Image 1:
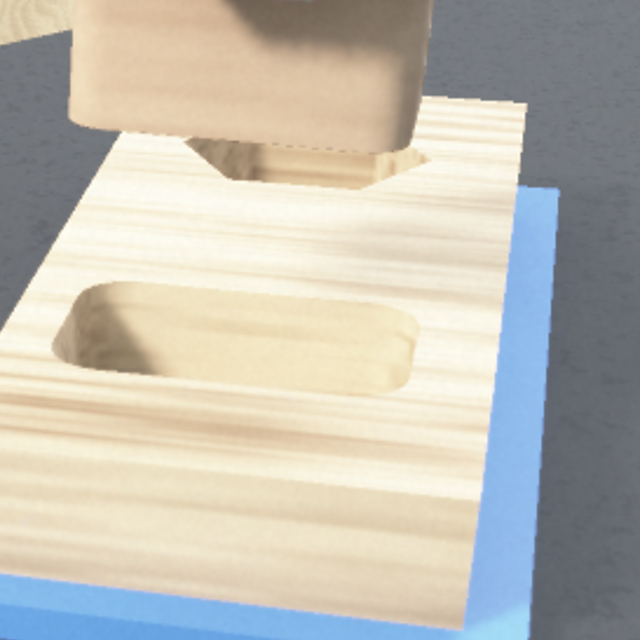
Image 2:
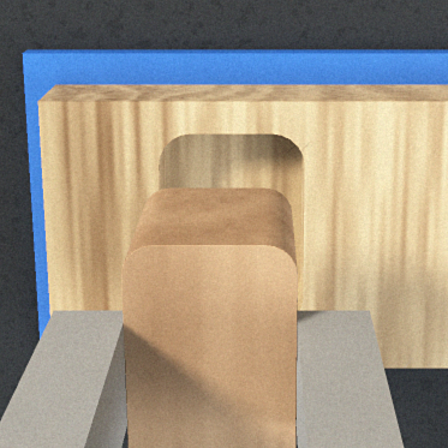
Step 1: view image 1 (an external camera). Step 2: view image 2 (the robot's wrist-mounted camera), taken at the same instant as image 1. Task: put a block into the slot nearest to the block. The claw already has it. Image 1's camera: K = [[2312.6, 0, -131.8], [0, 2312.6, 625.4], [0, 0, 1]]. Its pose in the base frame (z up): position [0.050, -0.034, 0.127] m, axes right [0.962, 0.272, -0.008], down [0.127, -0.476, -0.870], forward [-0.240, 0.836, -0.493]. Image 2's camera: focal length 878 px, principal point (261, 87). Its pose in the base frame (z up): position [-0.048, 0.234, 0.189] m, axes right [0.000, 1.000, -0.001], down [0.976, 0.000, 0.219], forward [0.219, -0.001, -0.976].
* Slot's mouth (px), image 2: (232, 233)
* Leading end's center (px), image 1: (246, 108)
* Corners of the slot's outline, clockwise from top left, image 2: (157, 133), (305, 133), (302, 327), (163, 327)
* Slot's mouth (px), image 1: (236, 335)

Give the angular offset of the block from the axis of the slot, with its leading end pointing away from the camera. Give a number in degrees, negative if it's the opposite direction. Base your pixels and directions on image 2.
-1
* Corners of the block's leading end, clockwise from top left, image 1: (103, 64), (424, 90), (407, 156), (60, 126)
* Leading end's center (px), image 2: (218, 291)
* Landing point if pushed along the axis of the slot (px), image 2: (225, 230)
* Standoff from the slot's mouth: 28.3 mm
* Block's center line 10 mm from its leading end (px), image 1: (254, 20)
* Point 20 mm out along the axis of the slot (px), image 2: (228, 274)
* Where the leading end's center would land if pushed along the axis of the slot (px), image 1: (229, 339)
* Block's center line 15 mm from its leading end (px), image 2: (214, 335)

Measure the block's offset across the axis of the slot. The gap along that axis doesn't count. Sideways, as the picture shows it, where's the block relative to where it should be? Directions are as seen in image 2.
Too far left

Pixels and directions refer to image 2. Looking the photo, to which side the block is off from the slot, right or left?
Left
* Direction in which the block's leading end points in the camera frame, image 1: [0.00, 0.87, 0.49]
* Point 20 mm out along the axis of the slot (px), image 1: (248, 175)

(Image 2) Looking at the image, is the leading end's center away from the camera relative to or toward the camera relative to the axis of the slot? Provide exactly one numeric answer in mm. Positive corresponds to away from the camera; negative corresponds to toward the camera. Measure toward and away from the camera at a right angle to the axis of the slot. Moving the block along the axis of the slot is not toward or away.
-0.5
